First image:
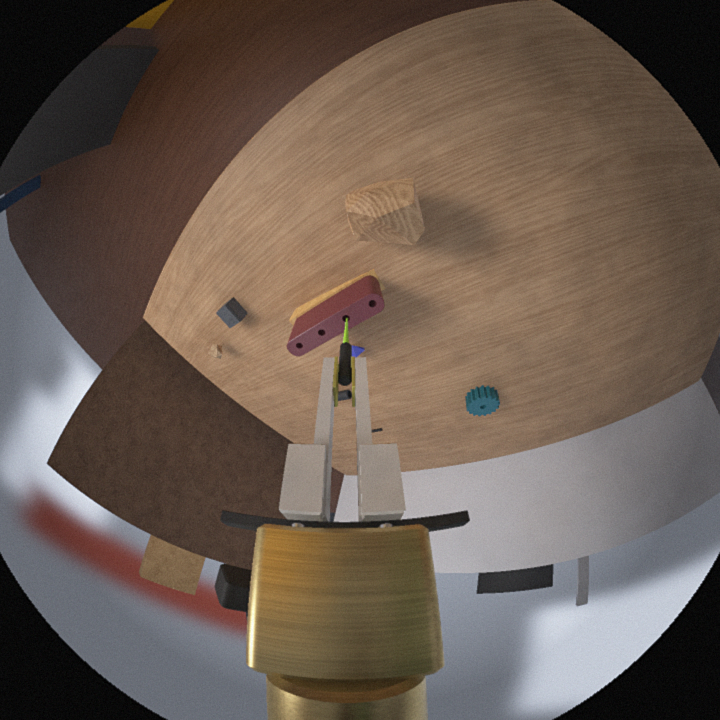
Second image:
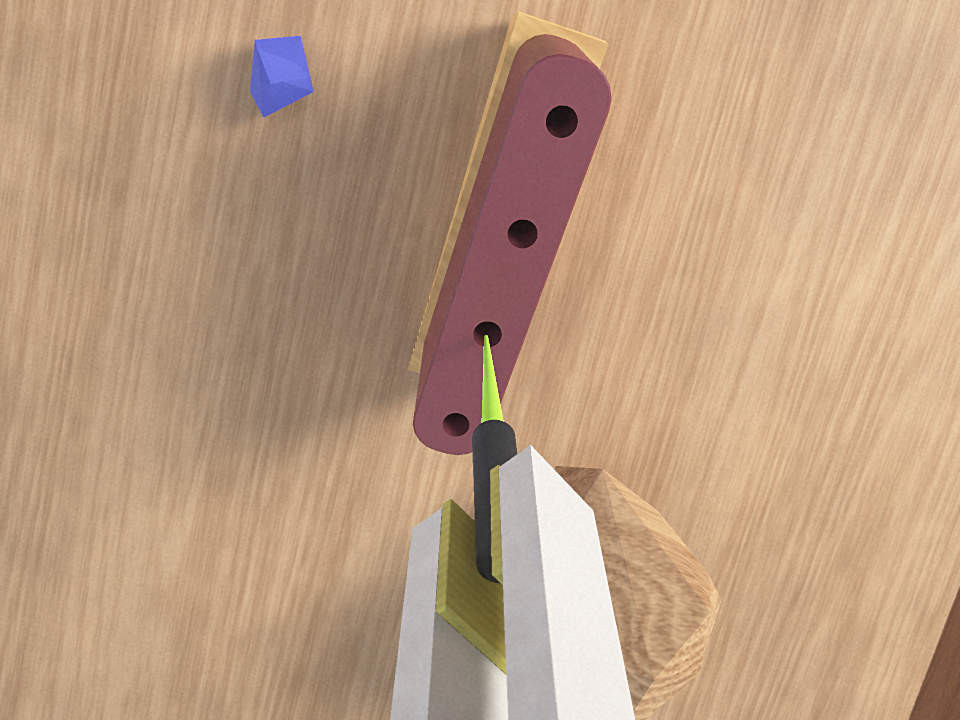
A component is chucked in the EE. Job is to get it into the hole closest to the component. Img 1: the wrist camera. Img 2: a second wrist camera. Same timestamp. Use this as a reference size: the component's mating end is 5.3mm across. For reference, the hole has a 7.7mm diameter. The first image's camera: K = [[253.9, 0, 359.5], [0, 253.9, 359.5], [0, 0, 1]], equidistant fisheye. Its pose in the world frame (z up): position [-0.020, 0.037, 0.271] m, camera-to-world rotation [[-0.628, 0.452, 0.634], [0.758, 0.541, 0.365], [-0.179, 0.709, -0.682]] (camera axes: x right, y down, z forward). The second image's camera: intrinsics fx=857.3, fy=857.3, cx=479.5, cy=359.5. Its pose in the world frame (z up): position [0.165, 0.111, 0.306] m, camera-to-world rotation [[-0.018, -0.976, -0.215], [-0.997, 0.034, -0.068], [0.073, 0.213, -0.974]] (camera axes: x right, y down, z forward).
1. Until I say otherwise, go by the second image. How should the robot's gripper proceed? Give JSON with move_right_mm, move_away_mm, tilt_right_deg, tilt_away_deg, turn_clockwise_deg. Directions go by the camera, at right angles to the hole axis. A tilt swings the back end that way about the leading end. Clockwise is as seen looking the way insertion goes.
{"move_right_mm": 0.4, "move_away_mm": -0.7, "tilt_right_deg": -2, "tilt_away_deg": -2, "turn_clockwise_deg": 0}
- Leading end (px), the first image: (346, 318)
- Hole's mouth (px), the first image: (346, 318)
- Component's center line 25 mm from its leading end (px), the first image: (346, 331)
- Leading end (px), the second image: (486, 337)
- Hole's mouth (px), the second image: (487, 334)
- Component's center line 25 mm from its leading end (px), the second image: (489, 382)
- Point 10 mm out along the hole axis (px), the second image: (487, 350)
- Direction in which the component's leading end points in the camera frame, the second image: [-0.03, -0.46, 0.89]
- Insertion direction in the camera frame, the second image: [0.00, -0.44, 0.90]
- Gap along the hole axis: 0.2 mm
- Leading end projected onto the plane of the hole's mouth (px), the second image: (485, 336)
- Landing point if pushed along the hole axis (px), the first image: (346, 318)

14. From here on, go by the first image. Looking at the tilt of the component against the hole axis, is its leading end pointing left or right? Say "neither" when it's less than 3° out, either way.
neither
